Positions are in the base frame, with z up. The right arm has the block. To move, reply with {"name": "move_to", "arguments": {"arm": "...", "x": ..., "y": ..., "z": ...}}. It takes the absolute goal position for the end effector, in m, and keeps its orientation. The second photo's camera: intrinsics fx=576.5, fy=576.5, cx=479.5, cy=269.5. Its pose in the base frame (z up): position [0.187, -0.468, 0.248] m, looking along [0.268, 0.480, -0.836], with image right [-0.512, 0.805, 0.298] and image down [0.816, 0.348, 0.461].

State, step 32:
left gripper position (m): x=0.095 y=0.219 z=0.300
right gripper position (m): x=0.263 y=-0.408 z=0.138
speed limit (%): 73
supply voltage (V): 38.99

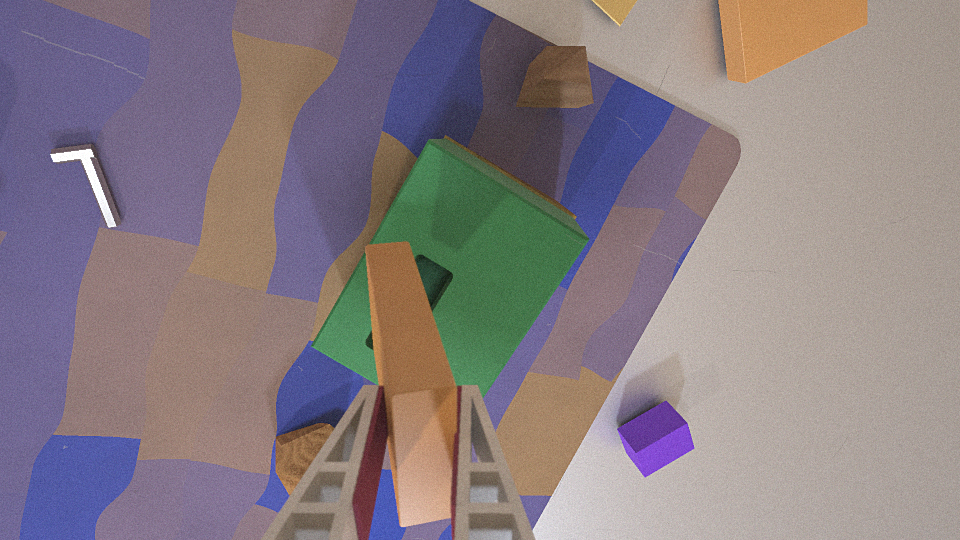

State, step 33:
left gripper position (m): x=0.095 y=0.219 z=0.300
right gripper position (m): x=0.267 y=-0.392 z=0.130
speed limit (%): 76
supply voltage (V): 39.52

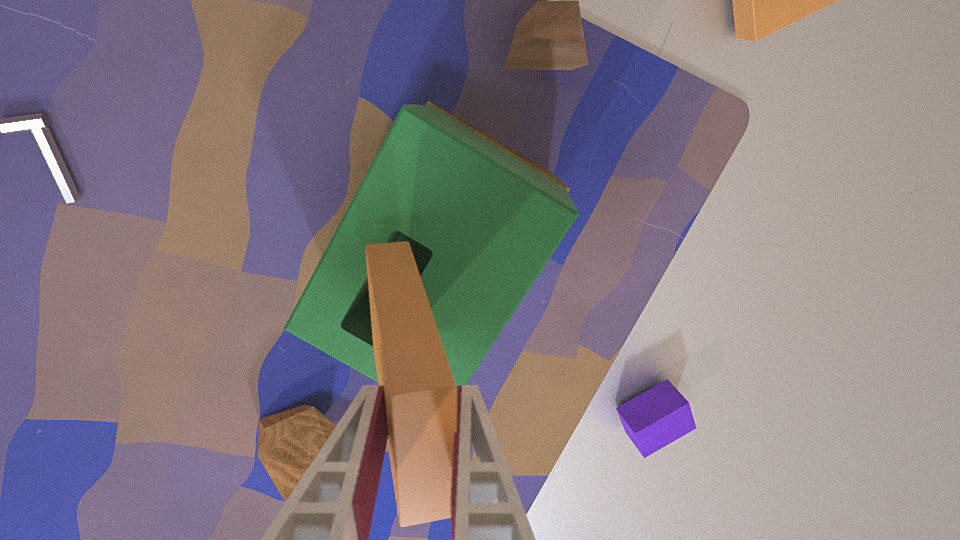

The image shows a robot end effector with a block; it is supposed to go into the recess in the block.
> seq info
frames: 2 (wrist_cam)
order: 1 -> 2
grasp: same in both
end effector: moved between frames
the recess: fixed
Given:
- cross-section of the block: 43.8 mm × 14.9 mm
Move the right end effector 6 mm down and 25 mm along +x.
{"name": "move_to", "arguments": {"arm": "right", "x": 0.292, "y": -0.392, "z": 0.124}}
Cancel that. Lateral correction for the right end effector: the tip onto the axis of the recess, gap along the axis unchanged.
{"name": "move_to", "arguments": {"arm": "right", "x": 0.272, "y": -0.395, "z": 0.129}}
